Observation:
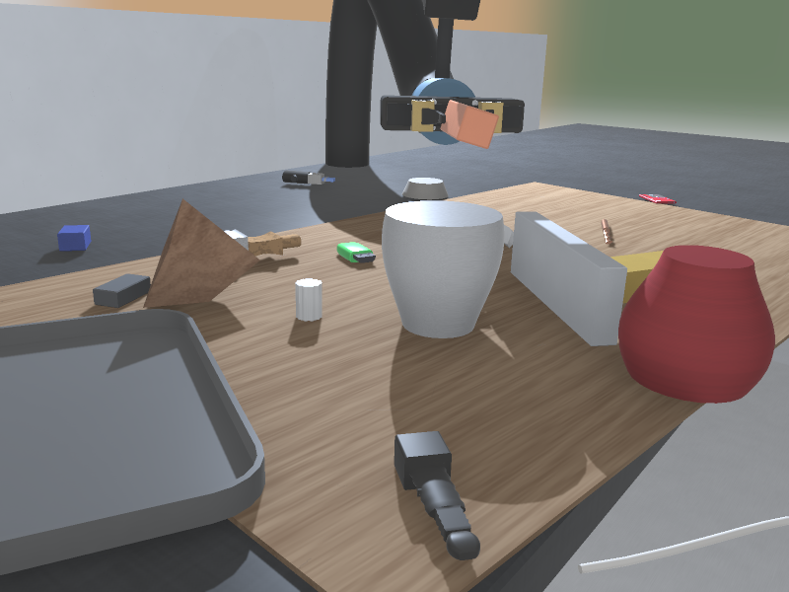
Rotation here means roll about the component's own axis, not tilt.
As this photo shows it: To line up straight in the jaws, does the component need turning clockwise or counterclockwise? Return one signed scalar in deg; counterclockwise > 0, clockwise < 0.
15
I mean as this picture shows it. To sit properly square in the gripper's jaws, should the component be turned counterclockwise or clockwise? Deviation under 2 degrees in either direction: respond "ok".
counterclockwise
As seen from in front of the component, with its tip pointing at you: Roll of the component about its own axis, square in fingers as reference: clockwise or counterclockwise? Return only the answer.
clockwise
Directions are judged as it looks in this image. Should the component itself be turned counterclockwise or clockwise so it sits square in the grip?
counterclockwise
